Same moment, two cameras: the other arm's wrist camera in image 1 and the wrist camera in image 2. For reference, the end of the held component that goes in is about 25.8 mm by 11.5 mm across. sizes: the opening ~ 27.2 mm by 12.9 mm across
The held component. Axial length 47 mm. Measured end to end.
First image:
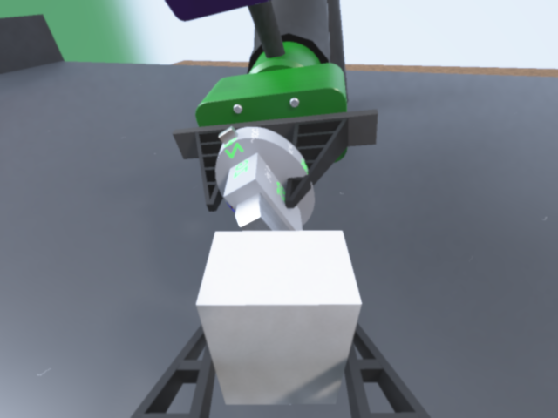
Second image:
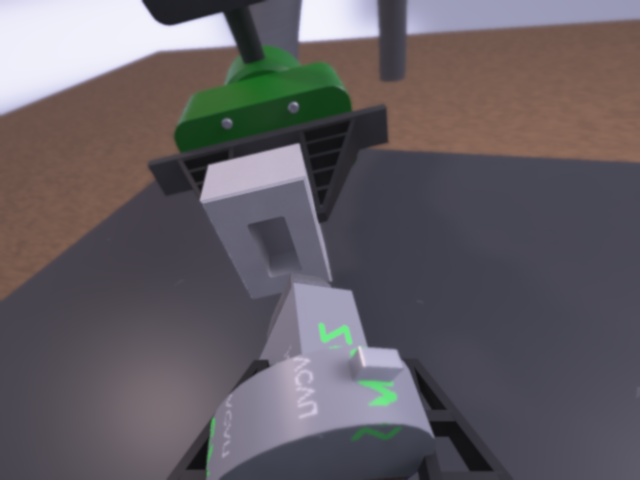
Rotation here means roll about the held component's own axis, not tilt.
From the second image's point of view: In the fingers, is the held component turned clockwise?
yes
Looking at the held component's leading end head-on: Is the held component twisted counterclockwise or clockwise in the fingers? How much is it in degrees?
23.2° counterclockwise
